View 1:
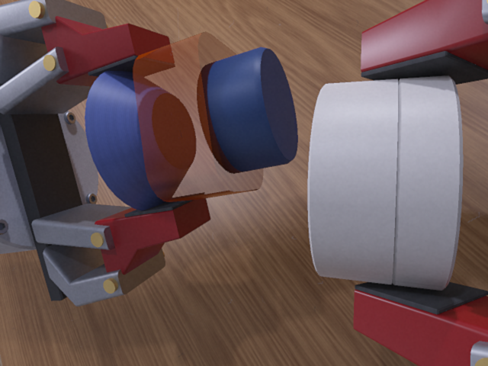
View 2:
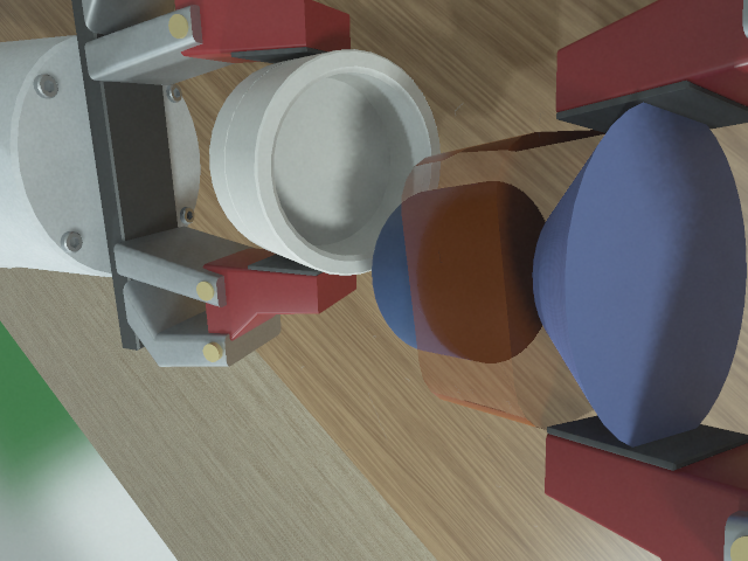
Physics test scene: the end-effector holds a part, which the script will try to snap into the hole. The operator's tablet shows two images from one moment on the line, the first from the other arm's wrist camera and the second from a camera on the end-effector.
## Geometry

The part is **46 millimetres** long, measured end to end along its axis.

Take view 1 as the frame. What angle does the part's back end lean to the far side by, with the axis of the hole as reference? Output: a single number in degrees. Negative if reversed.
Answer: 1
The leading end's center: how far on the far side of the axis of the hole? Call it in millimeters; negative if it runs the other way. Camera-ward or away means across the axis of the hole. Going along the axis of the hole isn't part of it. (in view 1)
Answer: 10.0
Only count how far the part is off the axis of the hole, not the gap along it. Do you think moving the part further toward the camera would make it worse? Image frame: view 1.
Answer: No
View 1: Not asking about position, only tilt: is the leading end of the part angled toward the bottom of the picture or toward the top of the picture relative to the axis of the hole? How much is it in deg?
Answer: up, 11°
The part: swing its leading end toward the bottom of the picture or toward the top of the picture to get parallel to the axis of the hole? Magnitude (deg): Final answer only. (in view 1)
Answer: down, 11°
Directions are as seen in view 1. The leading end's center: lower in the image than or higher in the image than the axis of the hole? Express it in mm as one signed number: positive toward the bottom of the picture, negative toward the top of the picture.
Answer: -18.5
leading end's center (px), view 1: (281, 105)
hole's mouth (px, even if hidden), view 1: (326, 180)
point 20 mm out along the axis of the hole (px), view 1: (245, 178)
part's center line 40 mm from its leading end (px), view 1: (156, 136)
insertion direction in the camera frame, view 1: [0.93, 0.03, -0.36]
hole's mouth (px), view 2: (358, 167)
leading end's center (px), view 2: (433, 271)
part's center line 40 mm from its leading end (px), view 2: (628, 275)
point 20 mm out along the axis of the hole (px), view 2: (424, 174)
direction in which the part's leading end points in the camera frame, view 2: [-0.58, -0.03, 0.81]
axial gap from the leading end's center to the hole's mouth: 13.4 mm
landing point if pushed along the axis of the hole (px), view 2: (392, 258)
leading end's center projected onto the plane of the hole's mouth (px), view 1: (333, 102)
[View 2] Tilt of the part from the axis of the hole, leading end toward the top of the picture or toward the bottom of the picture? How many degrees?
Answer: down, 11°
